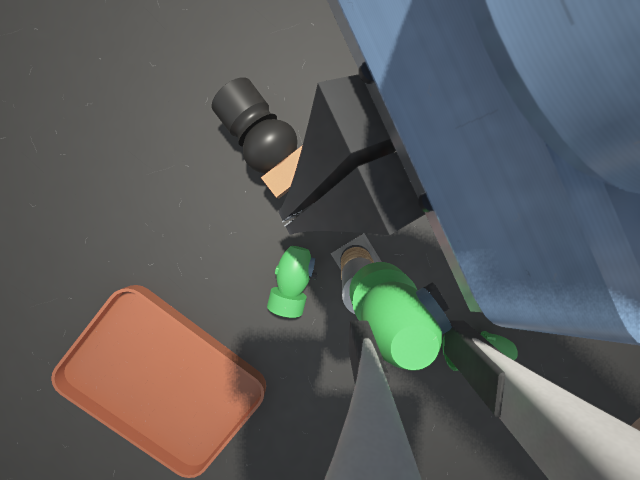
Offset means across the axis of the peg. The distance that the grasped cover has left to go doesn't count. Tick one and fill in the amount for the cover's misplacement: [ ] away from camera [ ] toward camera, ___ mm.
Toward camera, 4.9 mm

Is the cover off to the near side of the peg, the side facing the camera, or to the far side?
near

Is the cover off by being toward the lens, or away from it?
Toward the lens, 4.9 mm.

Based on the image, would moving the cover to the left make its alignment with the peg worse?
No

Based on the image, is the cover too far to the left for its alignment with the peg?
No

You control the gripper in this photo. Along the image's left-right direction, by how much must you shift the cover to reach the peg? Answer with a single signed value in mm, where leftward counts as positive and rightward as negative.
+7.9 mm

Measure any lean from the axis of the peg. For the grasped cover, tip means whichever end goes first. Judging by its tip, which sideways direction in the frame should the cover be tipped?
Right

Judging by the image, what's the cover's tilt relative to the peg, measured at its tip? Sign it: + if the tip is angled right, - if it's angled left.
-4°

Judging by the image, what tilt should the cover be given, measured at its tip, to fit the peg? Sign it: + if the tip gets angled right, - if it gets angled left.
4°
